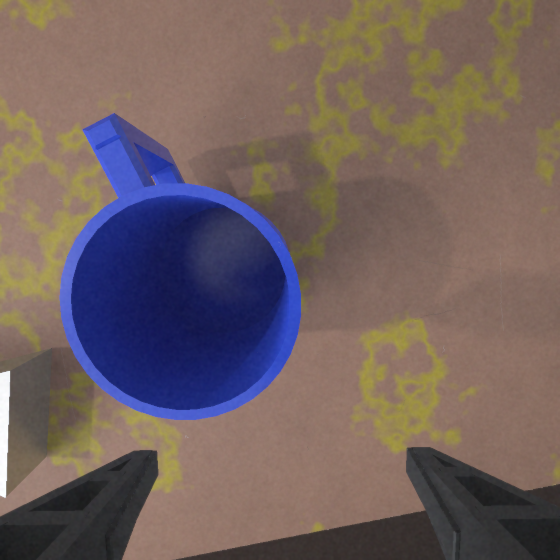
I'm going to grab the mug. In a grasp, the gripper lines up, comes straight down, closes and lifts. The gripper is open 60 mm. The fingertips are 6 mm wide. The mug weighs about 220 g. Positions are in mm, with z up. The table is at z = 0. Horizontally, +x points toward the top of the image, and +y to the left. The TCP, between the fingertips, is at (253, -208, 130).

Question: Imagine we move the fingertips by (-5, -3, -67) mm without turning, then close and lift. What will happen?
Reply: A finger hits the mug on the way in.

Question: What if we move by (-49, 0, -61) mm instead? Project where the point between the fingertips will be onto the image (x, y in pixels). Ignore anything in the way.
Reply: (280, 485)

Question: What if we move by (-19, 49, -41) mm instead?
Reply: (139, 443)
